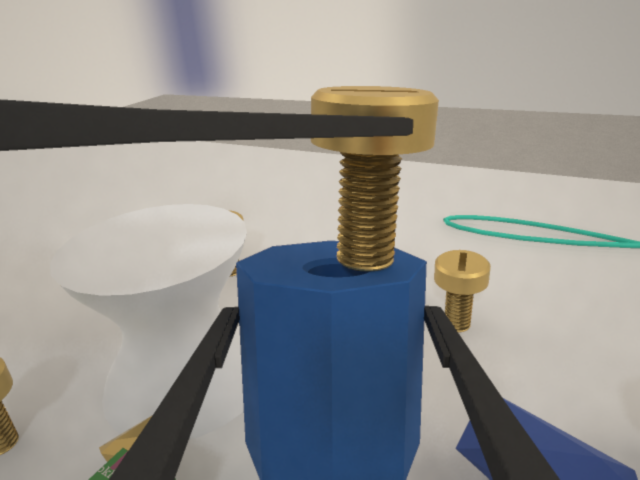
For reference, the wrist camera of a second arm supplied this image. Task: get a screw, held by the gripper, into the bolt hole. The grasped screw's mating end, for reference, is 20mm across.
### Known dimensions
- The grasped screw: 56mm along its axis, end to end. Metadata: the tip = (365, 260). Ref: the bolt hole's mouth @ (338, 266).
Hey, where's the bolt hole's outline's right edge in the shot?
(368, 267)

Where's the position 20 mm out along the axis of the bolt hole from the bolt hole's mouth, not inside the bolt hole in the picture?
(337, 209)

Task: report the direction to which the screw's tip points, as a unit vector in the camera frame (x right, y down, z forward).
[-0.02, 0.93, 0.38]

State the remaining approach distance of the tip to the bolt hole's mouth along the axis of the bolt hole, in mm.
2.4 mm

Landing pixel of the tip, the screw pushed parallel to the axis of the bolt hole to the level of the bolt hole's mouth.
(365, 266)

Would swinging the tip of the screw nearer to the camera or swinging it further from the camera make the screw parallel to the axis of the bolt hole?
Nearer

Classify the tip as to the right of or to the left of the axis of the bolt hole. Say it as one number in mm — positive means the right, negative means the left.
9.3

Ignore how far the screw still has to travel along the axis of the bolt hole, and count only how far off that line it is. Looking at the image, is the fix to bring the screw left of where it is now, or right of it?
The fix is to bring it left.
